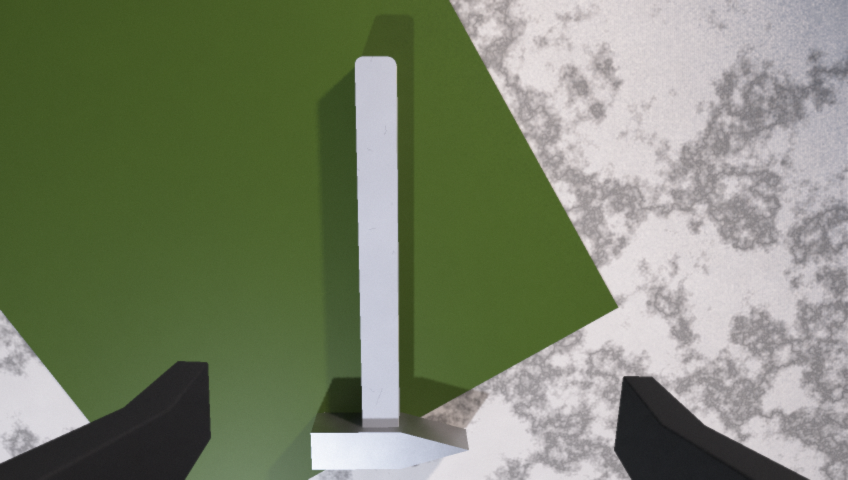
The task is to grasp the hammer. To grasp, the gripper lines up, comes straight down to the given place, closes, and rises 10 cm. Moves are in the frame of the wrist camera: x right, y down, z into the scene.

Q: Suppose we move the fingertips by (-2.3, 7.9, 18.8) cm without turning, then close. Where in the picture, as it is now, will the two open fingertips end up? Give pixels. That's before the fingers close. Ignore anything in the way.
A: (291, 452) and (464, 457)

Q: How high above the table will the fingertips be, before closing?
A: 0.8 cm

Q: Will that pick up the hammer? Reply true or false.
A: false

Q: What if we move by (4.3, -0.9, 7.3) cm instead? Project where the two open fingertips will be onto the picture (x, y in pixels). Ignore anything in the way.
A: (405, 319) and (671, 329)
